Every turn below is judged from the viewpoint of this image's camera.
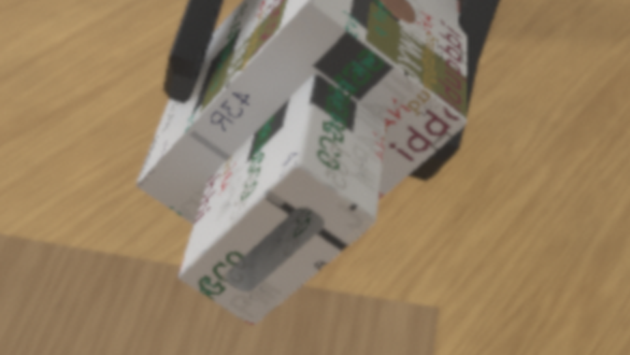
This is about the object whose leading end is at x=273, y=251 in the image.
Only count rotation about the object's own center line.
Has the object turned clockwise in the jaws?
yes

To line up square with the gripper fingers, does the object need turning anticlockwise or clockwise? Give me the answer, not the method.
anticlockwise
